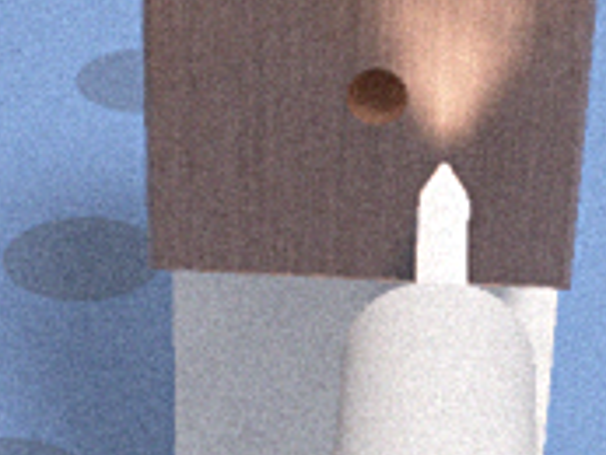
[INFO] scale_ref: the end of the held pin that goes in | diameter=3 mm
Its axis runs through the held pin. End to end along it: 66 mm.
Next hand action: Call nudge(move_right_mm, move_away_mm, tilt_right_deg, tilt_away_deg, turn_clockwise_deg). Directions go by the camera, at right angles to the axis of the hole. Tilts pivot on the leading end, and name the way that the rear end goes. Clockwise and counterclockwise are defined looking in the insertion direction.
nudge(-4.7, -3.8, 0, 0, 0)

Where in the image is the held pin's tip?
x=444, y=167

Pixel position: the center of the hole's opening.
x=377, y=96

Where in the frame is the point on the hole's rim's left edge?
x=345, y=94

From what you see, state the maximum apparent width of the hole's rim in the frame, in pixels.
63

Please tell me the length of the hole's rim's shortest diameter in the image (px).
55

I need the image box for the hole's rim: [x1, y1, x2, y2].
[346, 68, 408, 124]

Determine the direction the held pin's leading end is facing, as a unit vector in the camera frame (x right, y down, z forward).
[0.03, -0.54, 0.84]

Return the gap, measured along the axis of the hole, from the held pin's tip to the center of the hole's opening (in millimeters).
2.1

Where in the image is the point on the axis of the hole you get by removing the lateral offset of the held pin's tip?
x=375, y=111

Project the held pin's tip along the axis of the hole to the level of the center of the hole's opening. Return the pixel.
x=444, y=151
